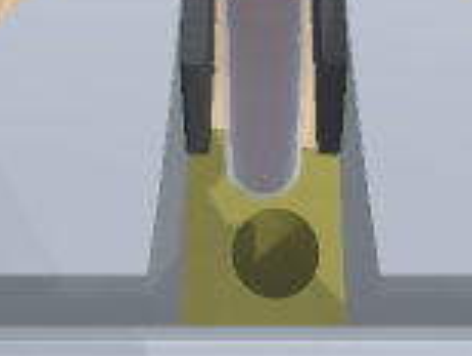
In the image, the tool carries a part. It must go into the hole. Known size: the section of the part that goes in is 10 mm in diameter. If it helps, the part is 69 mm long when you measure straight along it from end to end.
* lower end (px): (263, 168)
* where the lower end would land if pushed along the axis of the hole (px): (263, 233)
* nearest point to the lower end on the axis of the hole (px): (276, 187)
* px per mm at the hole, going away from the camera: 7.3

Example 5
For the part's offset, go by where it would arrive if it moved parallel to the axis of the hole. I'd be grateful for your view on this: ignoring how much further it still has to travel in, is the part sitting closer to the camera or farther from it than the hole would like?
farther

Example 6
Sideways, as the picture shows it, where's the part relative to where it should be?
Too far left

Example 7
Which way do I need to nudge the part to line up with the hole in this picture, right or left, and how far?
Right, 1.7 mm
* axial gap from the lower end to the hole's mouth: 17.7 mm
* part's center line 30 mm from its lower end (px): (263, 34)
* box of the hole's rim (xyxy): [232, 208, 319, 298]
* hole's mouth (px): (275, 252)
